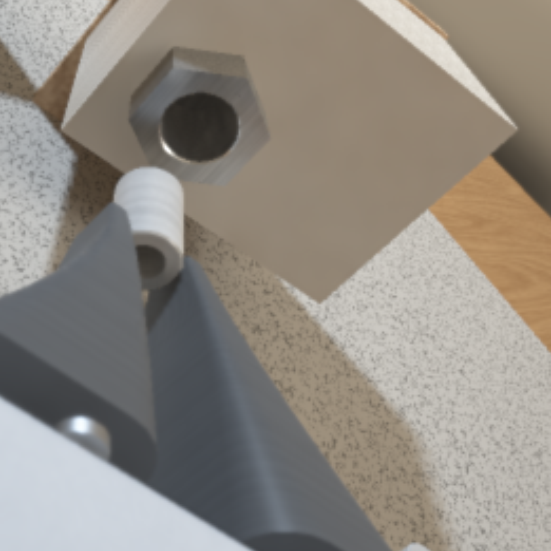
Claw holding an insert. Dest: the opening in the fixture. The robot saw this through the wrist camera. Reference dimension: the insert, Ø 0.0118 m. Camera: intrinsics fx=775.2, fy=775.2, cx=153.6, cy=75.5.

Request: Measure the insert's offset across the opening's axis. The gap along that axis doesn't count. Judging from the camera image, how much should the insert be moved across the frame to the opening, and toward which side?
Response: 9.1 mm toward the right

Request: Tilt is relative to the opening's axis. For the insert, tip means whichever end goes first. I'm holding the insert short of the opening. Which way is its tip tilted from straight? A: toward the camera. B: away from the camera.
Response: A

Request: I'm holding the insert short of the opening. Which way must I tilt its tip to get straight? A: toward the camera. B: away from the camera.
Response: B

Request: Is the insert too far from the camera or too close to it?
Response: Too far from the camera, by 1.8 mm.

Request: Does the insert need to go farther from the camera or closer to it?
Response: Closer to the camera, by 1.8 mm.

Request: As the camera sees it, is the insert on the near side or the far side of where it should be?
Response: the far side
